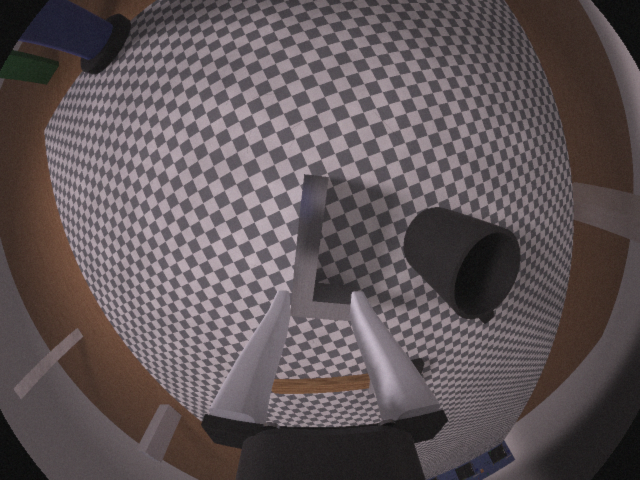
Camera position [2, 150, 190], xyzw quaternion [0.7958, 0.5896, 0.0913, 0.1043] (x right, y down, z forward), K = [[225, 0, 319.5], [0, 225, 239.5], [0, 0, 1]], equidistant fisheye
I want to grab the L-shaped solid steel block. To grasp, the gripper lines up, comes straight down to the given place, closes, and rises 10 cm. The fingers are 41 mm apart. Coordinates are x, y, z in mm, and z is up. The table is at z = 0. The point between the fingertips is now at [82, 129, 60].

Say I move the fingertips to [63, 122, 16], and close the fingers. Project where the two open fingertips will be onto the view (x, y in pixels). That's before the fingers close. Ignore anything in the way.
[279, 258] and [328, 259]

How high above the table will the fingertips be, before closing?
16 mm

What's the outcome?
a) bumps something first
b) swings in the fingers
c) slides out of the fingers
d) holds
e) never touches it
d

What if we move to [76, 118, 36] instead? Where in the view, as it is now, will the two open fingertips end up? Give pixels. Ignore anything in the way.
[277, 284] and [330, 286]

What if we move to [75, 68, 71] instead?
[205, 321] and [260, 327]

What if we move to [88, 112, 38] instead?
[275, 301] and [327, 302]

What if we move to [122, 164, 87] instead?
[359, 359] and [416, 353]

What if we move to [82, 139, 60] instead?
[304, 300] and [364, 300]

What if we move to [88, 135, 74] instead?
[299, 321] and [363, 321]
